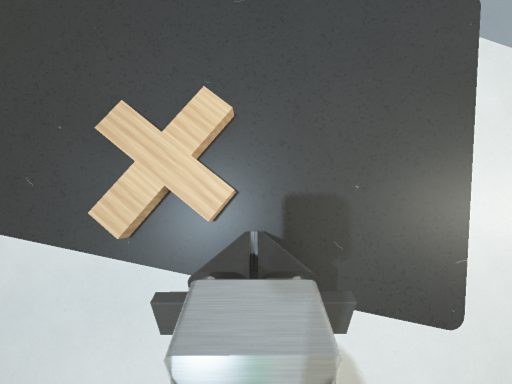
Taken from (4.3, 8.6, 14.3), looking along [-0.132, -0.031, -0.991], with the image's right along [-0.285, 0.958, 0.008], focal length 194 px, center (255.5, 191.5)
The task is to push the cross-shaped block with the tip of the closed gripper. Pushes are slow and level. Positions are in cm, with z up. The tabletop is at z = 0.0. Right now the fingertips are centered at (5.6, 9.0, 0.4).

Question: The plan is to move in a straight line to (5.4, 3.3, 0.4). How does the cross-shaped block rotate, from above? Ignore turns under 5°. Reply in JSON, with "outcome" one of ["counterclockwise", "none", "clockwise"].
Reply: {"outcome": "clockwise"}
